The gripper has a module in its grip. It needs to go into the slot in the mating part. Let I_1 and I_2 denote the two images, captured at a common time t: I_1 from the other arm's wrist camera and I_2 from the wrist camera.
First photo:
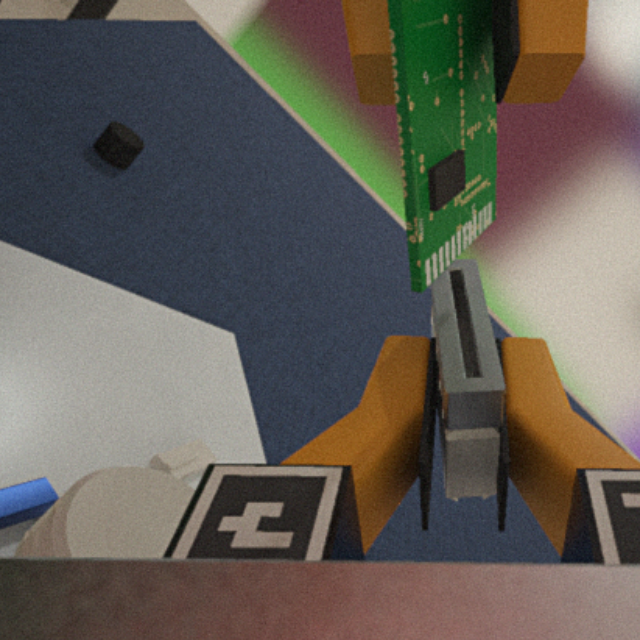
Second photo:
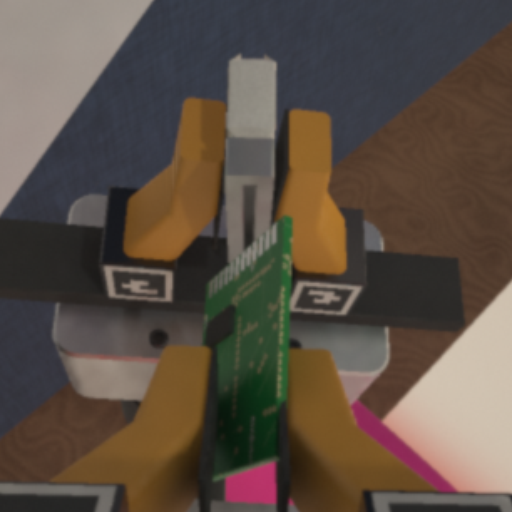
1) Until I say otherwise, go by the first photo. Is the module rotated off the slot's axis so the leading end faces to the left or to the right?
right
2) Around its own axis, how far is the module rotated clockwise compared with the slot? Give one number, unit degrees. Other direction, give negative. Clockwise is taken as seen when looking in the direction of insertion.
29
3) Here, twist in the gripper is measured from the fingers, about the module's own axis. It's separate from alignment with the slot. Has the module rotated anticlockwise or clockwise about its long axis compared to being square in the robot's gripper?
clockwise
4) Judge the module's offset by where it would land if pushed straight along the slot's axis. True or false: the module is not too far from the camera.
False
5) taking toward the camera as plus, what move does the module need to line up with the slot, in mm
+5 mm
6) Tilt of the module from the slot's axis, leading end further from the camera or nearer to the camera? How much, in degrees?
nearer, 5 degrees
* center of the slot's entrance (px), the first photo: (463, 316)
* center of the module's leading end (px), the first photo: (458, 252)
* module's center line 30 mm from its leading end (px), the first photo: (451, 16)
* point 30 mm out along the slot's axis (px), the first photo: (467, 106)
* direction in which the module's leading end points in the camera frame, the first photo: [0.02, 0.81, 0.59]
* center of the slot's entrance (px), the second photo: (248, 226)
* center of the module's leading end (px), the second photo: (246, 253)
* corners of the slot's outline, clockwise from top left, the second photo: (243, 186), (255, 186), (252, 259), (243, 259)
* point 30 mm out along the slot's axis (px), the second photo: (244, 384)
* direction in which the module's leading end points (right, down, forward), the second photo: [0.05, -0.93, 0.35]
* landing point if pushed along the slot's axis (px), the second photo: (247, 212)
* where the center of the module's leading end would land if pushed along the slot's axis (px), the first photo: (457, 296)
